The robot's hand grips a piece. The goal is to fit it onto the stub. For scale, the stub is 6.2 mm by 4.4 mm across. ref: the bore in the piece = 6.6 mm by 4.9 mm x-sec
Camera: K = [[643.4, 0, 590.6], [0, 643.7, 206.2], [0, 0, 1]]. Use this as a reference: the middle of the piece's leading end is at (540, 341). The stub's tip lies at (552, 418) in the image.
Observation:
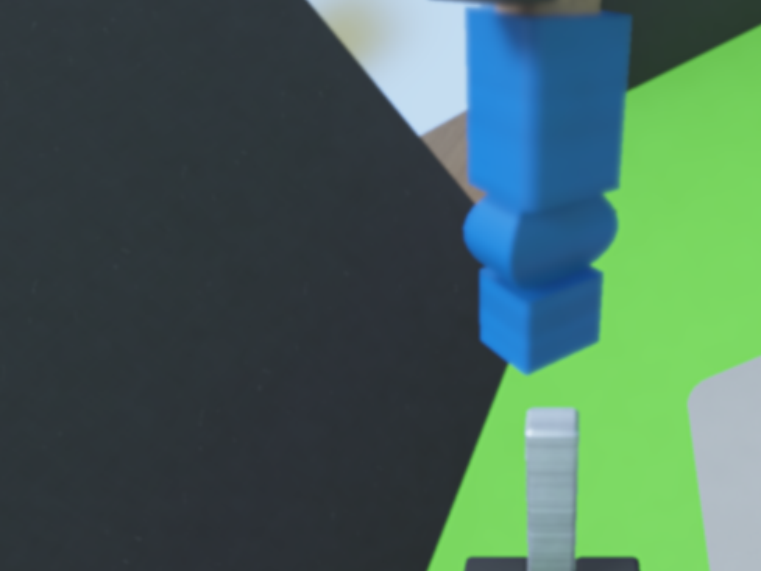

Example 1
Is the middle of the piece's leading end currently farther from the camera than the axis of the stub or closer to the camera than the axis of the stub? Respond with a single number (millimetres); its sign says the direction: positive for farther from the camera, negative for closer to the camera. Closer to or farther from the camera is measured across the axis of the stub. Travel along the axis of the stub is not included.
1
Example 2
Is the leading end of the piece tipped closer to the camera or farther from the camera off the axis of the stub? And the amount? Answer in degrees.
Closer, 5°
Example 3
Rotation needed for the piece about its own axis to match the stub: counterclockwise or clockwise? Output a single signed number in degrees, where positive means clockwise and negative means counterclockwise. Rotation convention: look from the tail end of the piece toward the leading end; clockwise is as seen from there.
41
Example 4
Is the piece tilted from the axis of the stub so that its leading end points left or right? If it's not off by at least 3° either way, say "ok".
ok
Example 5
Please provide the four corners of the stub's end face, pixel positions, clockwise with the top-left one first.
(531, 407), (574, 408), (574, 429), (529, 429)
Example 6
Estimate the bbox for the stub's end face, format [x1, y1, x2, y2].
[529, 407, 574, 429]
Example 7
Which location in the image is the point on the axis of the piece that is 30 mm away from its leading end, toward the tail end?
(547, 64)
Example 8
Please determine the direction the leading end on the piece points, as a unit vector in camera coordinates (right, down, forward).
[-0.05, 0.93, 0.36]
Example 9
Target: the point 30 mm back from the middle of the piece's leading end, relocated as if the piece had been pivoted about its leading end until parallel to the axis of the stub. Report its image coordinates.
(539, 69)
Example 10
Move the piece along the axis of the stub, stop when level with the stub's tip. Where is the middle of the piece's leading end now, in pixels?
(540, 415)
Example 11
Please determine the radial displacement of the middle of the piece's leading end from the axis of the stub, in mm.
1 mm
